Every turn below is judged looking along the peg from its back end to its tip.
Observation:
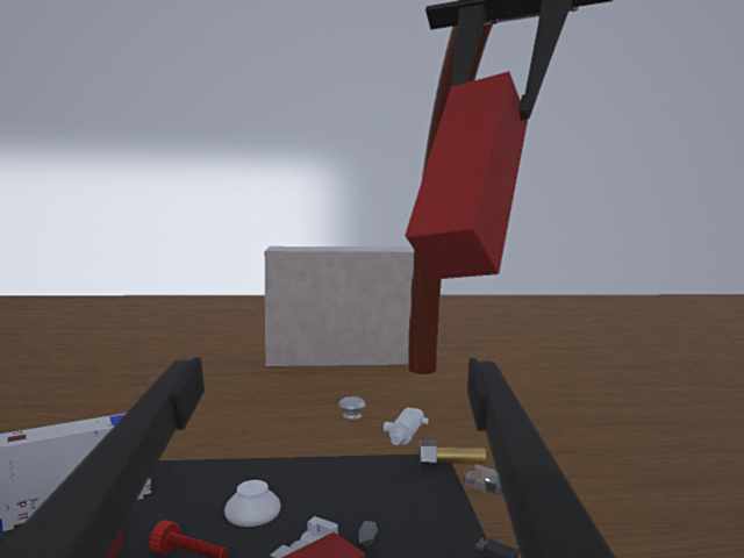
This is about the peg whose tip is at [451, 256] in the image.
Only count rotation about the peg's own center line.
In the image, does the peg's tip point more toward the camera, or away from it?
Toward
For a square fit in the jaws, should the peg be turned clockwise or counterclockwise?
Counterclockwise
